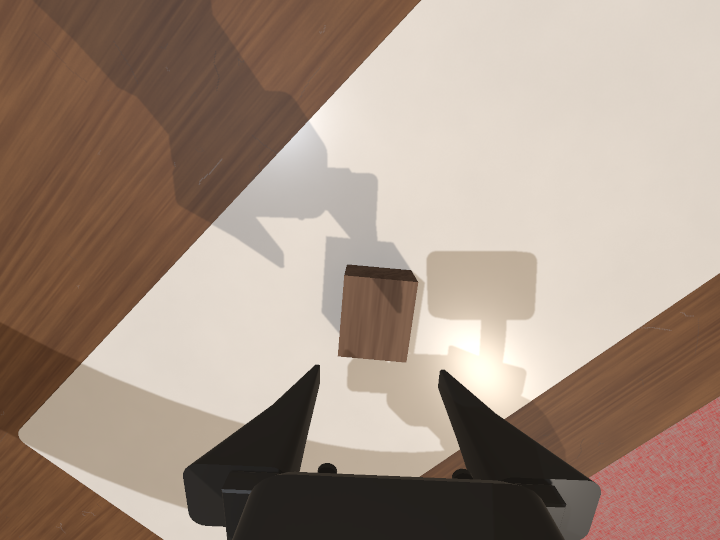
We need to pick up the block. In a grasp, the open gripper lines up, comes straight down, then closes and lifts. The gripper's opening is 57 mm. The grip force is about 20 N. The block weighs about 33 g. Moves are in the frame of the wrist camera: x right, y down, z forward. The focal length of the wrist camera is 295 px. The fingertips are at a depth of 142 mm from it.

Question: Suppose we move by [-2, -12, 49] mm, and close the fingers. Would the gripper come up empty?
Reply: No.
